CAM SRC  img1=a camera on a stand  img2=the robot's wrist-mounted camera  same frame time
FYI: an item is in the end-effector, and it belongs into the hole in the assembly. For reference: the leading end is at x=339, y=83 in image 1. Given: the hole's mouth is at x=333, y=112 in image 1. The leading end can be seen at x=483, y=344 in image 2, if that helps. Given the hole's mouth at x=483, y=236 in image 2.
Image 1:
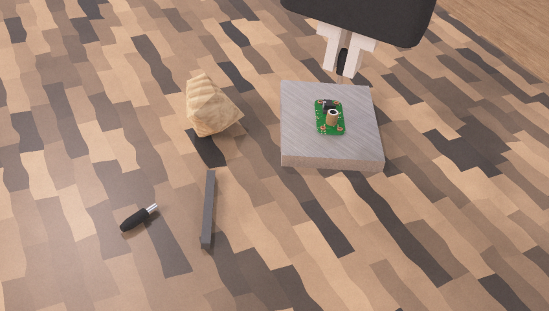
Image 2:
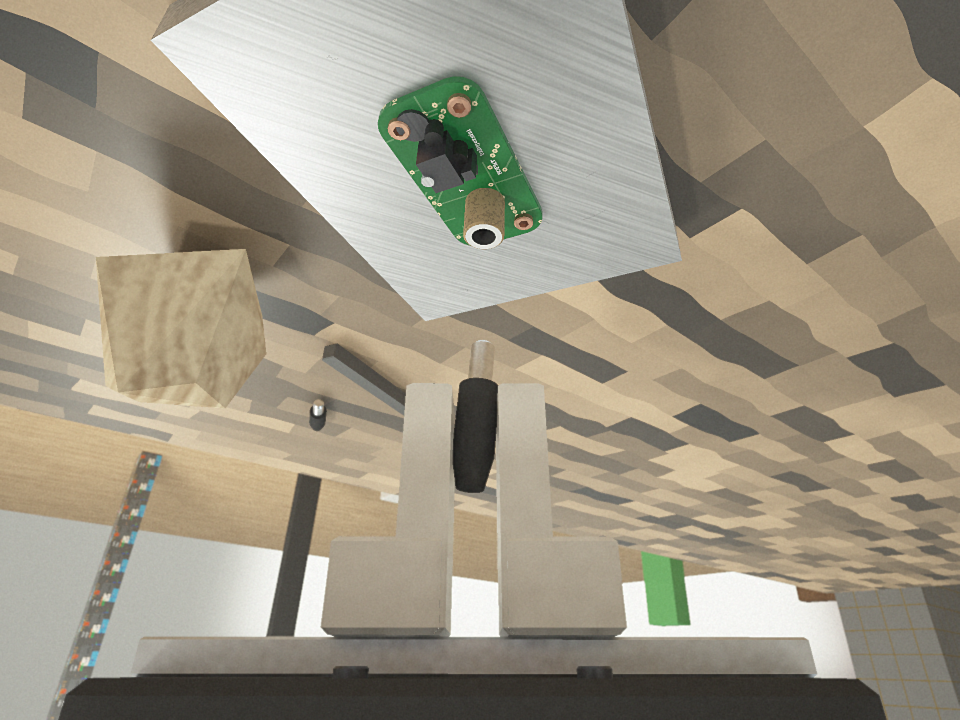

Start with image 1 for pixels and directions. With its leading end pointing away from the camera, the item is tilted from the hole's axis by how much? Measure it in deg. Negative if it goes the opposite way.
-1

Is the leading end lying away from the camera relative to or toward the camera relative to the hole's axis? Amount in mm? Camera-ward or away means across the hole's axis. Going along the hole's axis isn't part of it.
Toward, 1 mm

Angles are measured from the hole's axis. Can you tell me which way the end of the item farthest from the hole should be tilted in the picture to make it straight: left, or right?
Right
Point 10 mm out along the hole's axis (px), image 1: x=334, y=103
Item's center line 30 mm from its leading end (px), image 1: x=343, y=53
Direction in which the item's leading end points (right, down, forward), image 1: [-0.04, 0.76, 0.65]
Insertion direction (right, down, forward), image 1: [-0.09, 0.74, 0.66]
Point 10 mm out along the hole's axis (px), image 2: x=482, y=267
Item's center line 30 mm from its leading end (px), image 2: x=471, y=470
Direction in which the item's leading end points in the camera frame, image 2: [0.08, -0.87, 0.49]
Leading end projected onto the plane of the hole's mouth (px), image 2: x=487, y=237
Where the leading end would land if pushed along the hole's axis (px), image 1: x=333, y=112

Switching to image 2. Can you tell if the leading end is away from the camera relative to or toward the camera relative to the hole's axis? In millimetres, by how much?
0 mm
